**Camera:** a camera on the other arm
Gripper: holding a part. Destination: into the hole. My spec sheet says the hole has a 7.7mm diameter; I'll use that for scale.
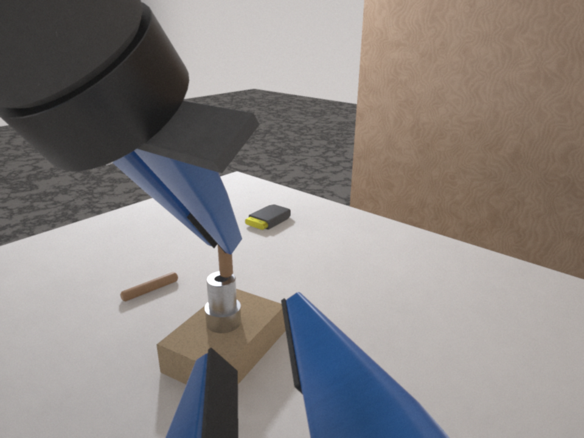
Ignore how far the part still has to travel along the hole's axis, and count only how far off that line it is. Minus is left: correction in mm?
-3 mm
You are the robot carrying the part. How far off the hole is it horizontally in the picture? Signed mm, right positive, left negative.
+3 mm
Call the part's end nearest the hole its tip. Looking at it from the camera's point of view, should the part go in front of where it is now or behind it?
front
